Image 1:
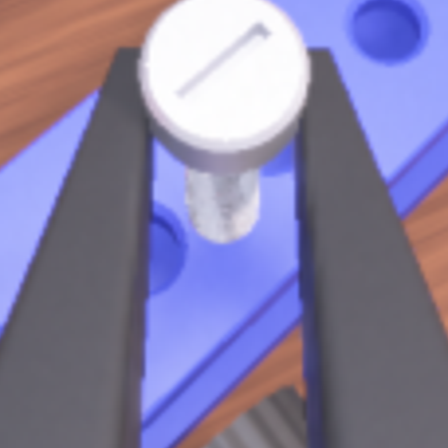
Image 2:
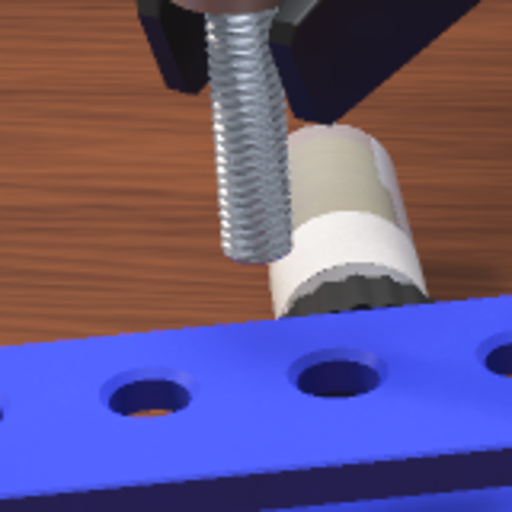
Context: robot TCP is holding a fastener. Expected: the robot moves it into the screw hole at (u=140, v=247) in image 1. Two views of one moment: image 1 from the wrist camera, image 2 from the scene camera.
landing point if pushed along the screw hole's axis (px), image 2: [264, 352]
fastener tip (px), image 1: [221, 207]
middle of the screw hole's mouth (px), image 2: [337, 372]
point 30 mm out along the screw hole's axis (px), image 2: [325, 120]
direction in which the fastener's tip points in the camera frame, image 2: [0.10, 0.89, 0.43]
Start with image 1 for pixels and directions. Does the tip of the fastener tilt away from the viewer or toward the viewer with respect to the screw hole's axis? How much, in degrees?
0°
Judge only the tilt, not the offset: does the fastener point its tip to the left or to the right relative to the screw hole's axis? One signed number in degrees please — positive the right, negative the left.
0
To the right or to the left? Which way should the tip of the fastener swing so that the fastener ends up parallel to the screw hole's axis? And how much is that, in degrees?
0°
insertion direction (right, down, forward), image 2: [0.10, 0.89, 0.44]
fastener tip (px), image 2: [258, 248]
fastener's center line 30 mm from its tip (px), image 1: [223, 94]
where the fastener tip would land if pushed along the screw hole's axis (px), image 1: [222, 246]
